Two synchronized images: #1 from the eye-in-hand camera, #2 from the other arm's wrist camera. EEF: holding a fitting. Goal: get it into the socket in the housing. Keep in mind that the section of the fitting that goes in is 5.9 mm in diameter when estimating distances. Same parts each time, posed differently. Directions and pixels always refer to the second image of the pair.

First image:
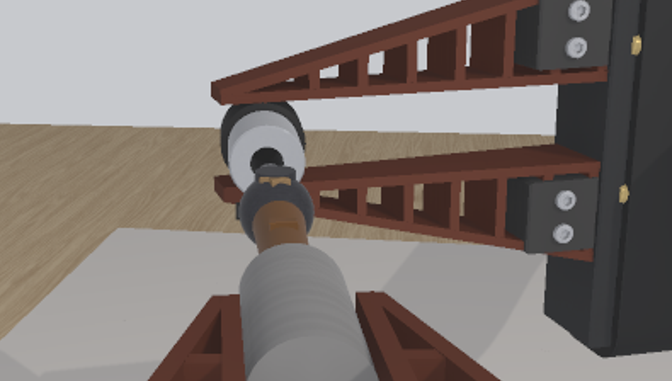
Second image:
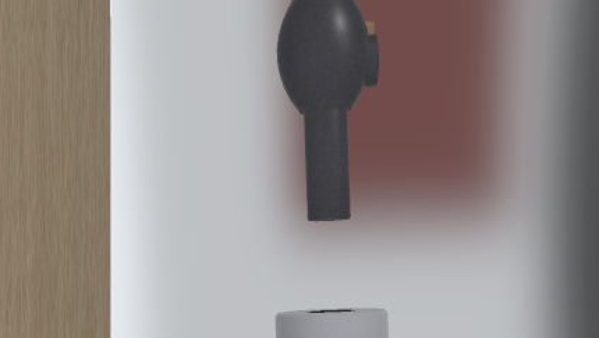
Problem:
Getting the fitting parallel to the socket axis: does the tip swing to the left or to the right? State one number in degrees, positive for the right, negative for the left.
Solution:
0
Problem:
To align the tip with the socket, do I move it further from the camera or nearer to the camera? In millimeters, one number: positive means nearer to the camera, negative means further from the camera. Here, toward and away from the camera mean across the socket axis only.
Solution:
0.1
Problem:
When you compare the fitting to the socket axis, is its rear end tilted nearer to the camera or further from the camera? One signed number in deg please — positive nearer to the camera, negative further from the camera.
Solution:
0
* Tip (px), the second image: (329, 219)
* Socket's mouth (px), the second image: (330, 311)
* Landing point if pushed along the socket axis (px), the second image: (332, 311)
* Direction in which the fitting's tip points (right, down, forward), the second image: [0.04, 1.00, 0.07]

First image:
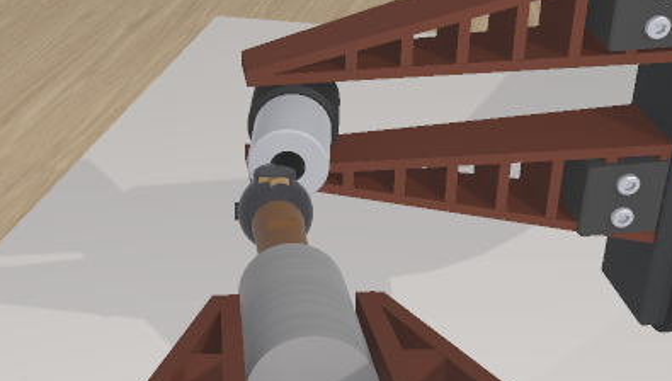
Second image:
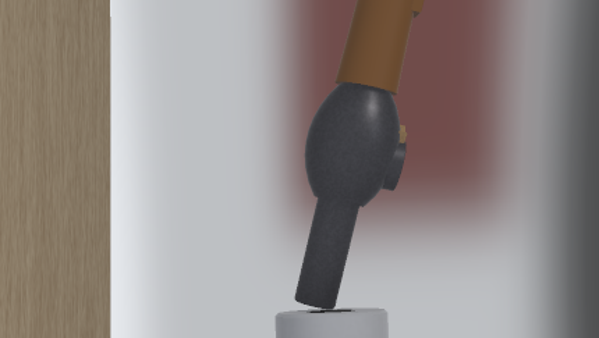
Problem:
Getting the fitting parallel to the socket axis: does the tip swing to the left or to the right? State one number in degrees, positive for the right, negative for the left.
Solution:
15
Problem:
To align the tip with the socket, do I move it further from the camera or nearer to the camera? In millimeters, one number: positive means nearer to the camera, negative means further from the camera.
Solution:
3.5
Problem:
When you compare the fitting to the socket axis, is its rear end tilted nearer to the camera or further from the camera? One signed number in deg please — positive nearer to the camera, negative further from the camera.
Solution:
7
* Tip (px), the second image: (314, 303)
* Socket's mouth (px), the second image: (330, 311)
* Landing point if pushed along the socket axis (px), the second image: (314, 310)
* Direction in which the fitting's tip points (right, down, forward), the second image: [-0.20, 0.96, 0.21]

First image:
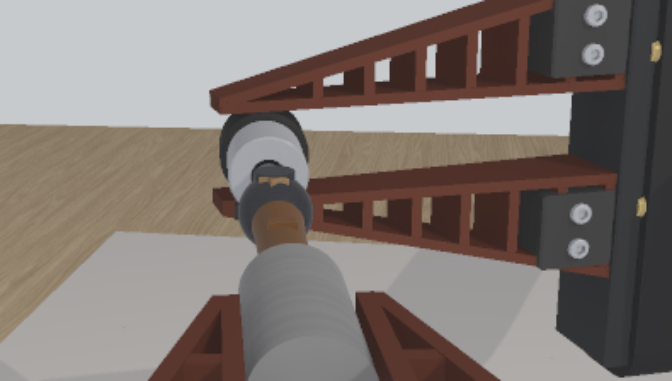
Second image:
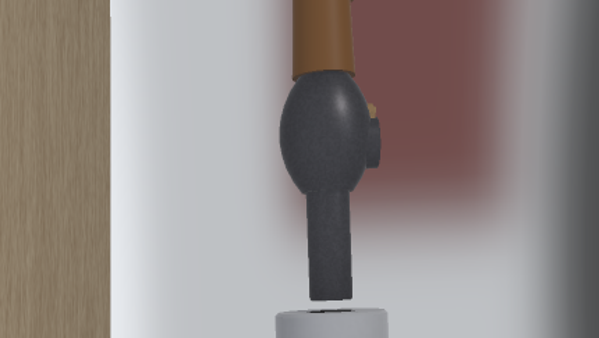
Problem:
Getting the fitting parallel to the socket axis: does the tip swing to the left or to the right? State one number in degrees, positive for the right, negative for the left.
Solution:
0
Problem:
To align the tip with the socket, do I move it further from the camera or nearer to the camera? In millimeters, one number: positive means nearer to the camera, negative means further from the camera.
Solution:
0.1
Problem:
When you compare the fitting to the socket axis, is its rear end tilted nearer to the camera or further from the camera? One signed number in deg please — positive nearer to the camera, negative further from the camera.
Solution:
0
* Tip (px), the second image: (331, 299)
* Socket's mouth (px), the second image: (330, 311)
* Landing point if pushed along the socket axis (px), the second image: (331, 311)
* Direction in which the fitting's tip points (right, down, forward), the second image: [0.04, 1.00, 0.07]
